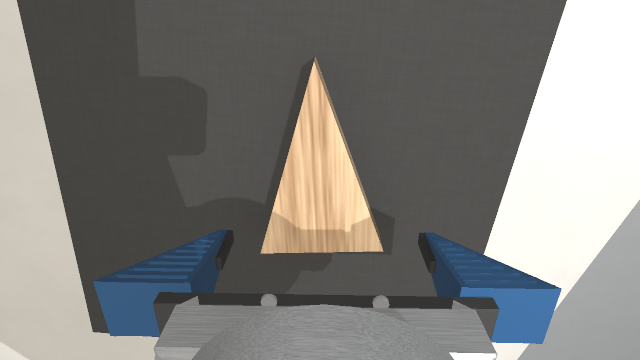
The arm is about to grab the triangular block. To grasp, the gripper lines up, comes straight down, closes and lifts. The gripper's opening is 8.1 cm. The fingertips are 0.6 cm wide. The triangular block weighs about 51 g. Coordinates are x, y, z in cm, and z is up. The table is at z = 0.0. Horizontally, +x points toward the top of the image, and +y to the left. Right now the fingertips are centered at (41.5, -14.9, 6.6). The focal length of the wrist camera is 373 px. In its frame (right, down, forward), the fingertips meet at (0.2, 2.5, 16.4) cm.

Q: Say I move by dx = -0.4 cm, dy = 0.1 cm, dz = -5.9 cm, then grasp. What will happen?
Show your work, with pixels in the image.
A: Open fingertips: (255, 185) and (393, 187)
Their height above the table: 0.7 cm
Way in: clear.
The fingers overlap it by 1.5 cm from their tips.
Width at the pads: 4.9 cm
Once gripped, the pads press on it about 20° from head-on.
Weight: about 51 g
Center of mass: (319, 189), 0.1 cm horizontally from the middle of where it's gripped
The pads can hold that.
Answer: It's held firmly, and lifts cleanly.
